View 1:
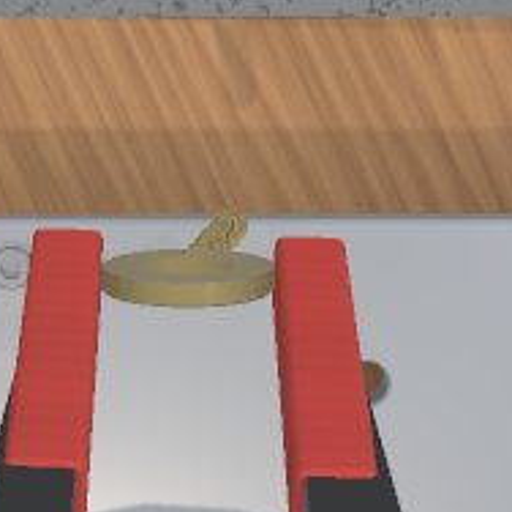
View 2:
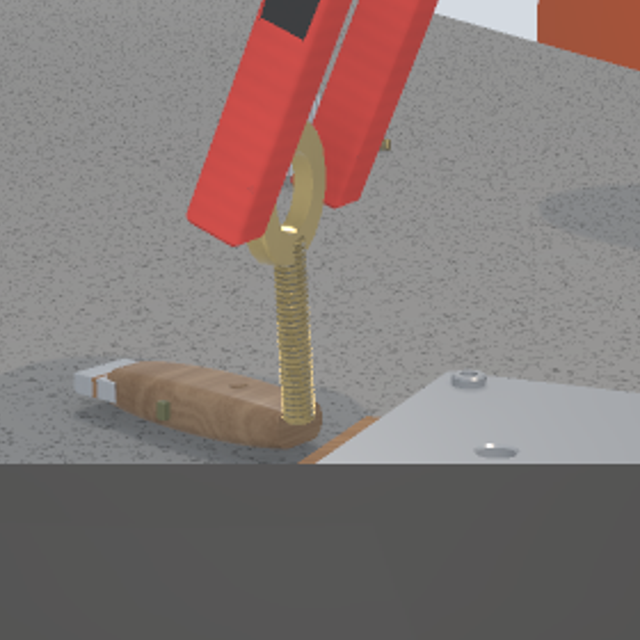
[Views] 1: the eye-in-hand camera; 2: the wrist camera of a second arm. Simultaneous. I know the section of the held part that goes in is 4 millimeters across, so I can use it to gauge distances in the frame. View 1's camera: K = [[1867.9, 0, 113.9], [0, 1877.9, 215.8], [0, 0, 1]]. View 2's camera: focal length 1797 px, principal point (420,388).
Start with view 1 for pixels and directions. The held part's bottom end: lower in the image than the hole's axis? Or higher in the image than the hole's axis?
higher
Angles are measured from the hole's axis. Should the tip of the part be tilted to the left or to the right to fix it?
The tip should be tilted to the left.
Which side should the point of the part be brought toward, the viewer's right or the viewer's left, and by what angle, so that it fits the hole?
The viewer's left, 11°
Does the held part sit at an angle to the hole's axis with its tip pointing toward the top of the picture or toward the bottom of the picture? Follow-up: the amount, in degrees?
3 deg up
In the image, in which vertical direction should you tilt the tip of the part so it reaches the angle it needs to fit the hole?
Down
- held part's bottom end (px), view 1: (231,225)
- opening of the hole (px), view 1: (366,383)
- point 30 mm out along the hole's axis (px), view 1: (400,446)
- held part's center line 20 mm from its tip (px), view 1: (202,259)
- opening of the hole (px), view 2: (496,451)
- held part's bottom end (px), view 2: (299,417)
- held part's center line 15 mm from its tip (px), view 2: (292,305)
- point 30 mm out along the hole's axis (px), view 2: (500,216)
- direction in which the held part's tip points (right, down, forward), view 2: [0.02, 0.89, 0.46]
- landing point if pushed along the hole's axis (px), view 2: (300,470)
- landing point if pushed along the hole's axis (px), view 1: (229,217)
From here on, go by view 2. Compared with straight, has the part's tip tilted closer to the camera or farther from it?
Farther from the camera.
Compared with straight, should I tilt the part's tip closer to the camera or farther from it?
Closer to the camera.
